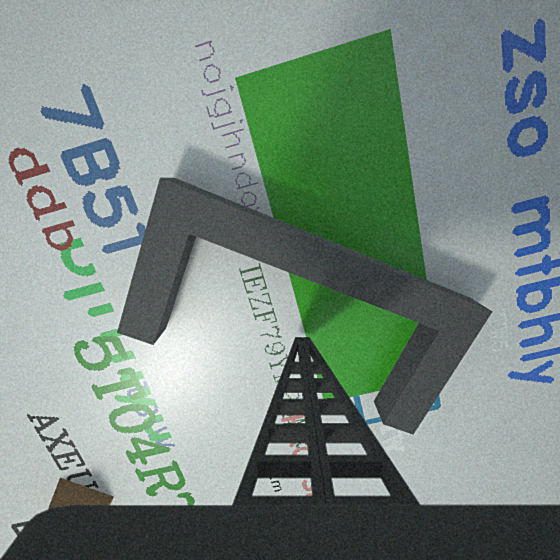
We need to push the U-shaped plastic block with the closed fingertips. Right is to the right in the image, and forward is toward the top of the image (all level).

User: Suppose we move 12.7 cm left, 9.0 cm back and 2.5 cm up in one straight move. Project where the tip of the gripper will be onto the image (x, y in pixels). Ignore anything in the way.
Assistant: [36, 535]

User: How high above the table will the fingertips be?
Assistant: 3.1 cm

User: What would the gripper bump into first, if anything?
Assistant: Nothing
